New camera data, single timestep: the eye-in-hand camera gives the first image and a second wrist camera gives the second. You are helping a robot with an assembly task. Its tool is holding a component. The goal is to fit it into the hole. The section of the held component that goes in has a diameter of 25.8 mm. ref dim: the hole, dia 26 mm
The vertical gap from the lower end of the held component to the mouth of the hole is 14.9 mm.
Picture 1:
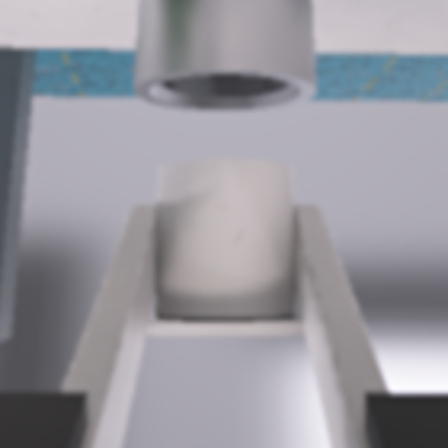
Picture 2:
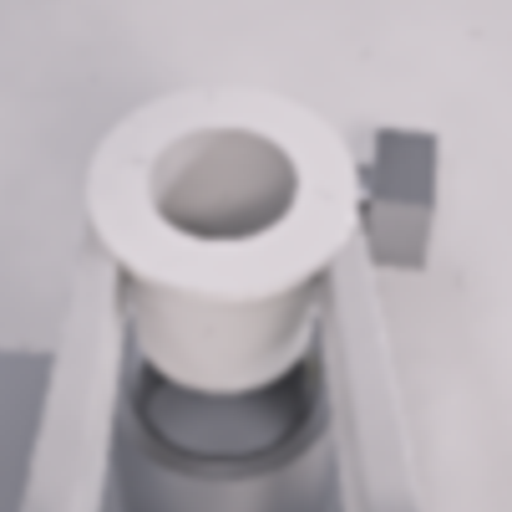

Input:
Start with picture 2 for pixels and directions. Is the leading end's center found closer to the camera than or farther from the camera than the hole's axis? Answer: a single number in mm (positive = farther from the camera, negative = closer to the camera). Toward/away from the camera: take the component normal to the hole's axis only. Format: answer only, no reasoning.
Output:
0.0
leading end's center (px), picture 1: (225, 169)
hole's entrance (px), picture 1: (225, 93)
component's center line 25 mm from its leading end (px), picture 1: (225, 311)
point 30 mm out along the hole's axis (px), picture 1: (225, 253)
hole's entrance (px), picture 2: (223, 372)
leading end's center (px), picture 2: (223, 314)
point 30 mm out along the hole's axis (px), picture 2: (223, 247)
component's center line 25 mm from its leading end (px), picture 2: (222, 199)
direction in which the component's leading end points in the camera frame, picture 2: [0.00, 0.71, 0.71]
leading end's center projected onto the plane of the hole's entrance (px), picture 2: (223, 372)
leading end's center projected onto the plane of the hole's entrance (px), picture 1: (225, 93)
